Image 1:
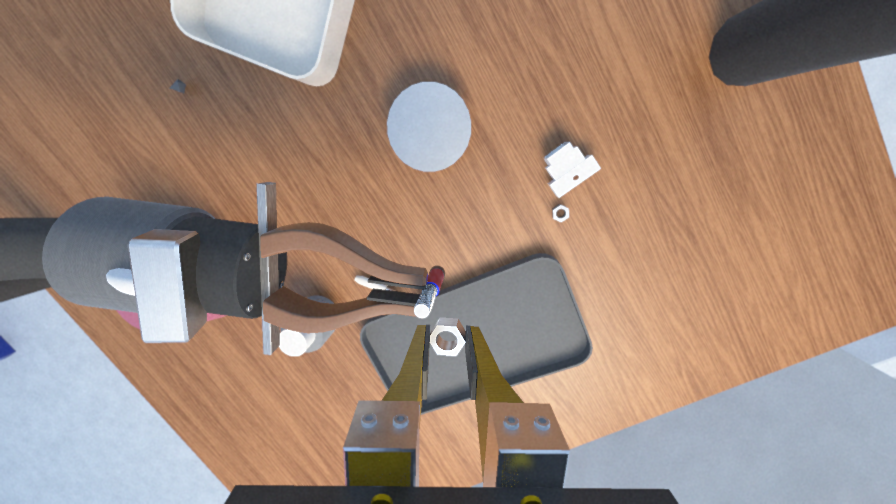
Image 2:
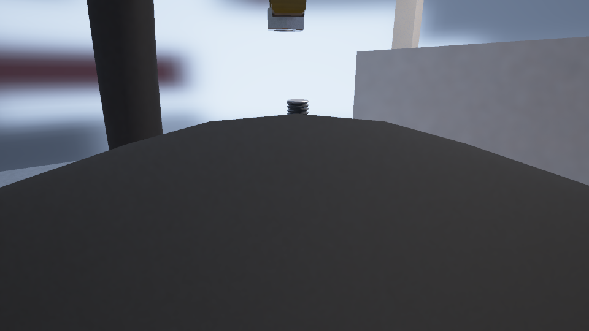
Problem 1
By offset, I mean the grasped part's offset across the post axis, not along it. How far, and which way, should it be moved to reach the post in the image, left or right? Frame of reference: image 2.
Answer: 5.6 mm right

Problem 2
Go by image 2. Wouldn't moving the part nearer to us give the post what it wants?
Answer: Yes

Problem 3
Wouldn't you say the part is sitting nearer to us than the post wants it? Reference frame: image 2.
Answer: No

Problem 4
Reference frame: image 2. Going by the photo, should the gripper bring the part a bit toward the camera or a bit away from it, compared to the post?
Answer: A bit toward the camera, 19.2 mm.
